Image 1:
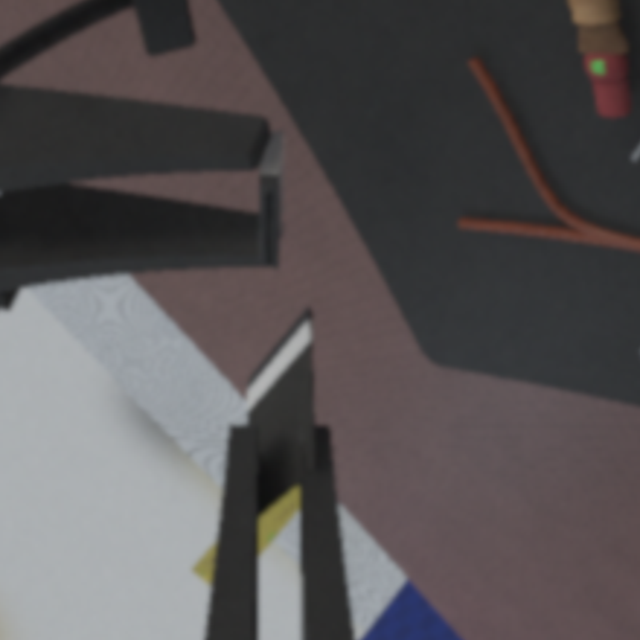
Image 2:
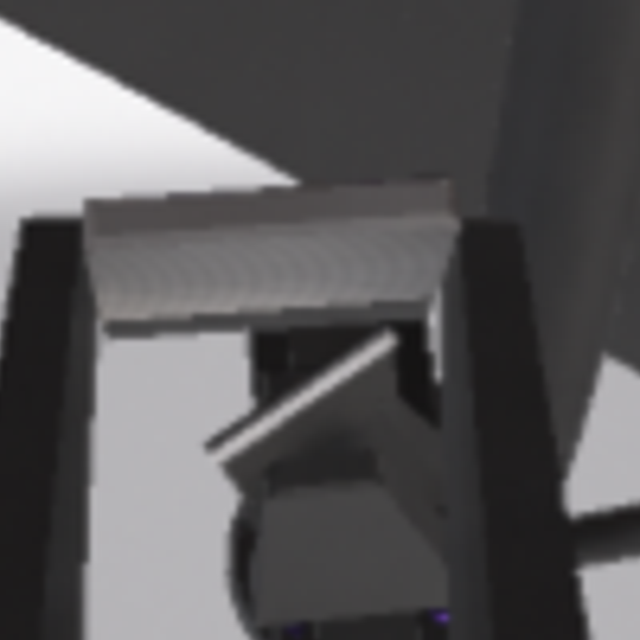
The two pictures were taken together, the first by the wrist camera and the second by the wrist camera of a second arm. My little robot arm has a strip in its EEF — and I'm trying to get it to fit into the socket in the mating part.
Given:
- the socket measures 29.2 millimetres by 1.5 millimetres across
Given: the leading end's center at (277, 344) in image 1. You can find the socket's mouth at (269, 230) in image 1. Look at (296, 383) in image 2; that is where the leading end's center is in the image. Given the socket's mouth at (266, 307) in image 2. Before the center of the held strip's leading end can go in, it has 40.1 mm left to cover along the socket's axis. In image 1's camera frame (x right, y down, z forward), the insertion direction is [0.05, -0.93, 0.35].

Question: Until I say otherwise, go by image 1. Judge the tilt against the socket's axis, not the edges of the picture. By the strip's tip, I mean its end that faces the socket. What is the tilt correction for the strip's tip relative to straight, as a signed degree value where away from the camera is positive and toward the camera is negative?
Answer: -8°
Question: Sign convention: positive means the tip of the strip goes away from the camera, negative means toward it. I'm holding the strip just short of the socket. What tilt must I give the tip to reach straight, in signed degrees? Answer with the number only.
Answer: -8
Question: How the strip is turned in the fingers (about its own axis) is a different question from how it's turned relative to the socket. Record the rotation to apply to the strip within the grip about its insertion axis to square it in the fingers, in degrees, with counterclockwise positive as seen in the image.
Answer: +29°
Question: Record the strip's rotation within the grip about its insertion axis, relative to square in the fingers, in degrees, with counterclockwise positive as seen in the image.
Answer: -29°
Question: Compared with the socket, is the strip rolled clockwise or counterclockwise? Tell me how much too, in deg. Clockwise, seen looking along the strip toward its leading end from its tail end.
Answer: 29° clockwise
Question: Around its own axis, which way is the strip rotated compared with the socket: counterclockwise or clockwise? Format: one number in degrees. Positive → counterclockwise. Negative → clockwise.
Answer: -29
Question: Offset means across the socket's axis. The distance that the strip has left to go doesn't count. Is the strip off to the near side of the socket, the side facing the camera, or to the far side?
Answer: near
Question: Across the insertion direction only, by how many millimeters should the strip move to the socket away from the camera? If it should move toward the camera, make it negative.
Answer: +5 mm
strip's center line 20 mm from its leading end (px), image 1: (277, 416)
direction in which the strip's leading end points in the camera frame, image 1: [-0.01, -0.88, 0.48]
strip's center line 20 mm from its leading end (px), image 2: (309, 418)
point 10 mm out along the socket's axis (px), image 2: (264, 341)
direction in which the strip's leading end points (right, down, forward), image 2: [-0.08, -0.25, -0.97]
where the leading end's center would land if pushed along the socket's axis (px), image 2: (311, 261)
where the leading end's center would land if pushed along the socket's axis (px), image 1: (287, 218)
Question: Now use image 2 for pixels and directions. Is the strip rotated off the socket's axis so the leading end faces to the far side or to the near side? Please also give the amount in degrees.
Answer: 4° to the near side
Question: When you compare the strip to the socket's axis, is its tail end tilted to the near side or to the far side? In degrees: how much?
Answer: 4° to the far side
